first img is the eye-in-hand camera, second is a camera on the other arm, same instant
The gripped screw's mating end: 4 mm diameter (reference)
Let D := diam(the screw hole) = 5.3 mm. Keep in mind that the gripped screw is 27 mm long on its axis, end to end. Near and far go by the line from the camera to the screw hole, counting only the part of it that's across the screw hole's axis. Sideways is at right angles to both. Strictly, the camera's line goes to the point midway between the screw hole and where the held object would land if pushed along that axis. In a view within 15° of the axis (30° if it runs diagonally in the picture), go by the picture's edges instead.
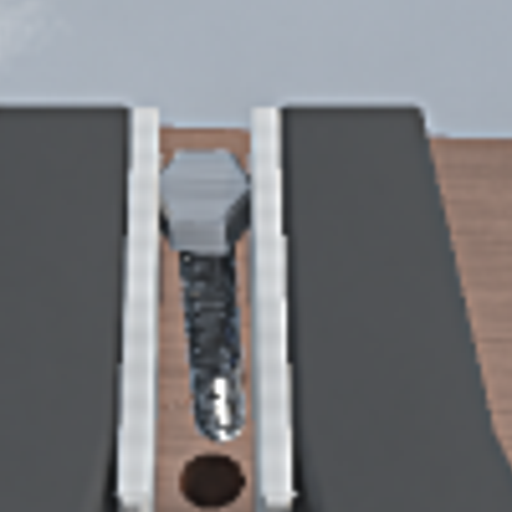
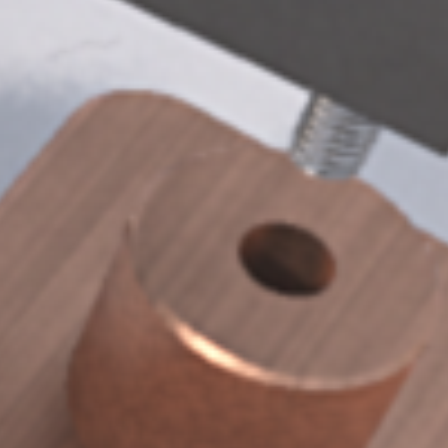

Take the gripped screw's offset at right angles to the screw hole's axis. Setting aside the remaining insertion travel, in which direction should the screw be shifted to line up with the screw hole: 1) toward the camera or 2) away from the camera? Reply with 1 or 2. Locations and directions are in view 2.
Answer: 2
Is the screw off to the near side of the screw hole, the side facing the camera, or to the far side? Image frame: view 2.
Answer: near
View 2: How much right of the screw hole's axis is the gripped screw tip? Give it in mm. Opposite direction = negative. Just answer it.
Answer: -0.6
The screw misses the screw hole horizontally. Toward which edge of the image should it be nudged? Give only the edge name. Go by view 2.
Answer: right
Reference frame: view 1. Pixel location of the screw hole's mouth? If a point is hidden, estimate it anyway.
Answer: (211, 480)
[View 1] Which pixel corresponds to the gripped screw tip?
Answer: (219, 422)
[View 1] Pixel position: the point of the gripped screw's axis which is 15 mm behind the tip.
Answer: (210, 300)
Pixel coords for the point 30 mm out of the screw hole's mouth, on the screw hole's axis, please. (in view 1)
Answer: (191, 240)
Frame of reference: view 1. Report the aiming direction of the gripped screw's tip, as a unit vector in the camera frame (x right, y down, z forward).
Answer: [0.05, 0.63, 0.78]
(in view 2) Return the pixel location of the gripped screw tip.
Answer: (325, 154)
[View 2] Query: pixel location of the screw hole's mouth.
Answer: (286, 259)
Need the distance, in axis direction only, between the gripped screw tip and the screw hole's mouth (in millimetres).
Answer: 9.1
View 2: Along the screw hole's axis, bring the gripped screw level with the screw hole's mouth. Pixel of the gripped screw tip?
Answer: (269, 267)
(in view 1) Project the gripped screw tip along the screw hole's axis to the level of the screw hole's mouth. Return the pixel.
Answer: (224, 486)
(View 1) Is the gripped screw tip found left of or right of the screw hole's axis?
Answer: right
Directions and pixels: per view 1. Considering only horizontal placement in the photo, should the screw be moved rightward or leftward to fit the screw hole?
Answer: It should be moved leftward.
